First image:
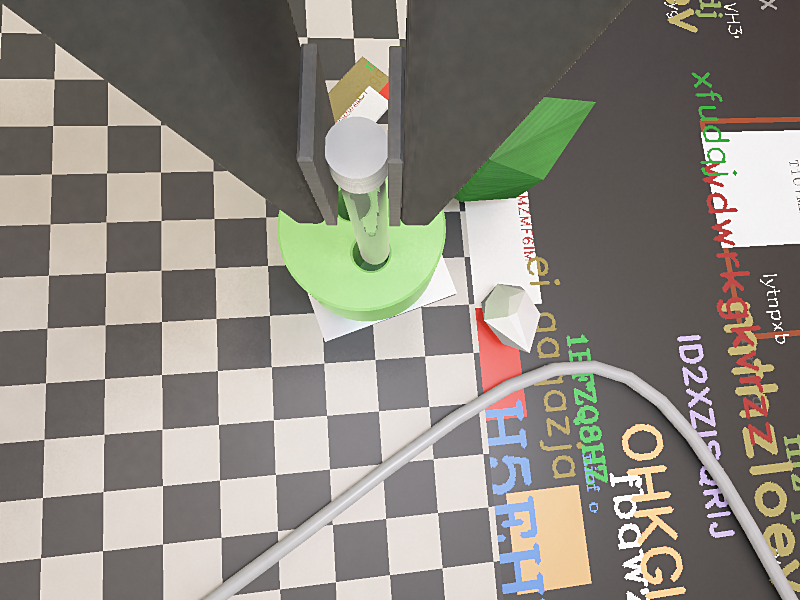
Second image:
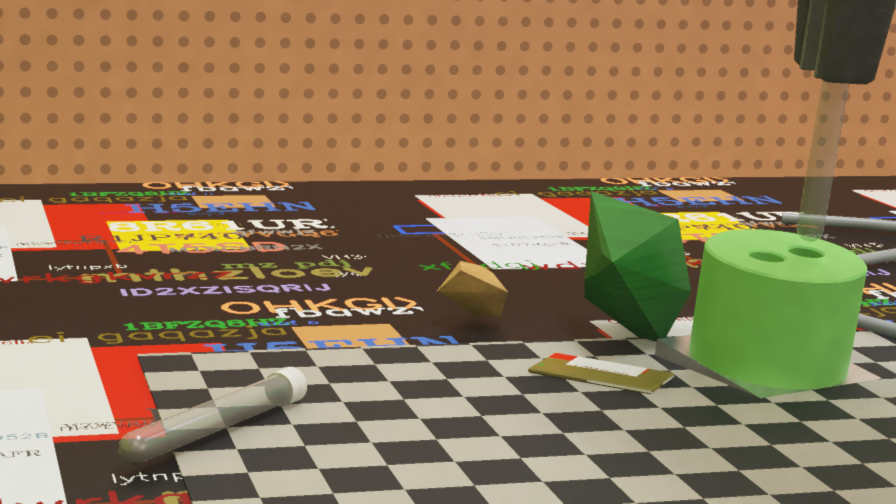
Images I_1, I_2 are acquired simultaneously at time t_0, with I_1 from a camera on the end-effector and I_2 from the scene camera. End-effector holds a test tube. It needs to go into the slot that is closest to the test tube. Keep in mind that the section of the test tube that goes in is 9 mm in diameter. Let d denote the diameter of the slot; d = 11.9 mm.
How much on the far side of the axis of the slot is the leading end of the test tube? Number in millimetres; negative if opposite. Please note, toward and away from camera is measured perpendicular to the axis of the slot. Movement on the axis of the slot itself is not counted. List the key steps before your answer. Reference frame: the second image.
The second image: leading end at (808, 240), slot at (805, 251)
The first image: leading end at (375, 253), slot at (370, 252)
Let g be the gap along the axis, d the offset away from the second image's camera, and s the offset to the right in the second image
s ≈ 0.2 mm
In the second image it looks 3.8 mm out along the axis: 0.96 g + 0.28 d = 3.8
In the first image it looks 1.3 mm across the axis (right is positive): 0.81 d - 0.58 s = 1.3
Solving: g = 3.4 mm, d = 1.7 mm
So: +1.7
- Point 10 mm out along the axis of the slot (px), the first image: (369, 245)
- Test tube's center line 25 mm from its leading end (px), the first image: (371, 232)
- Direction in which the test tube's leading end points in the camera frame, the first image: [-0.02, 0.13, 0.99]
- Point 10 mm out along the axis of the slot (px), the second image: (810, 223)
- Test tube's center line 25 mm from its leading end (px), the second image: (820, 170)
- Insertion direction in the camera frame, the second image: [-0.10, 0.95, 0.31]
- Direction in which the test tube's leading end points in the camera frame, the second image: [-0.10, 0.95, 0.31]
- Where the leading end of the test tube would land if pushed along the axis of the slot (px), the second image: (806, 250)
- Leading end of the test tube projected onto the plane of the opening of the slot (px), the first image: (375, 255)
